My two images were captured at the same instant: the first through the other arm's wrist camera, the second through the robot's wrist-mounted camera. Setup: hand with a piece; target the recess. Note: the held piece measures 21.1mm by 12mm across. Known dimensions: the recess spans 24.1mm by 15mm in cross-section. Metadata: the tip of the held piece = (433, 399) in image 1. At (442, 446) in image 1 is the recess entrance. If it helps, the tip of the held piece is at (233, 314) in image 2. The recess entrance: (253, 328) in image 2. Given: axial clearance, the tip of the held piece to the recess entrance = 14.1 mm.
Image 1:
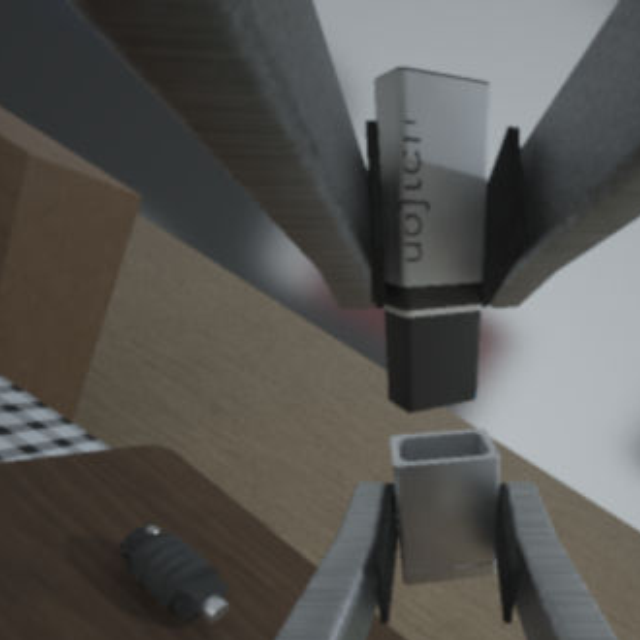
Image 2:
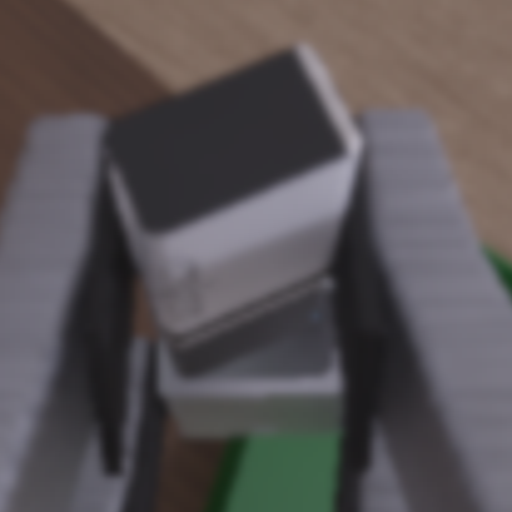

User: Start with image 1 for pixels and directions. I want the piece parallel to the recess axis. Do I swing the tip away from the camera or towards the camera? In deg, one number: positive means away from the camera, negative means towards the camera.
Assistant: 0

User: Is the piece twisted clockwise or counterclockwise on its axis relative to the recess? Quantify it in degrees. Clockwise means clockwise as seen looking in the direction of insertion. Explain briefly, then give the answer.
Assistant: Across its tip, its midline runs from (398, 406) to (465, 393)
Matched to the recess, that would run from (394, 401) to (471, 398)
So it's rolled about 23° counterclockwise
Answer: counterclockwise, 23 degrees

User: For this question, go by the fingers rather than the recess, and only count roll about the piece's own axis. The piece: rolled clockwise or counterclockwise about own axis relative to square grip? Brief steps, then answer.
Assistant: Across its tip, its midline runs from (398, 406) to (465, 393)
Square in the fingers, that would run from (394, 401) to (471, 398)
So it's rolled about 23° counterclockwise
Answer: counterclockwise

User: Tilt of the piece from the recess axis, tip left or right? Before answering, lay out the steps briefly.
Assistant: Tip at (433, 399)
50 mm back along its center line: (433, 171)
If it were straight, that would be at (424, 171)
The difference has a component of 8.6 px right
At about 4.81 px/mm, that's 8.6 / 4.81 = 1.8 mm
Its tail end leans asin(1.8 / 50) = 2° that way, so its tip points left
Answer: left
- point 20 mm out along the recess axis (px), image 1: (440, 375)
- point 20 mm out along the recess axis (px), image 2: (249, 294)
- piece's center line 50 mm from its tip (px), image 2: (231, 192)
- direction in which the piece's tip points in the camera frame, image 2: [0.02, 0.42, 0.91]
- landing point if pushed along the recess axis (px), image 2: (237, 337)
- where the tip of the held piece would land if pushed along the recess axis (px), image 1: (434, 448)

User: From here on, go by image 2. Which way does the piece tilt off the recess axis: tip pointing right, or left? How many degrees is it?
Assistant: left, 2 degrees

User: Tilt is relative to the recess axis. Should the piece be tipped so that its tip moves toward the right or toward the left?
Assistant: Its tip should move toward the right.

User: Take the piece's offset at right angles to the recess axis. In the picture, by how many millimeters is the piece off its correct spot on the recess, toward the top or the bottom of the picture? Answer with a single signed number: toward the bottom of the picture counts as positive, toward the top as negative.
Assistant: +1.2 mm

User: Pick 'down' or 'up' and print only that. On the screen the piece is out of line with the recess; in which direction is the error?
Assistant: down
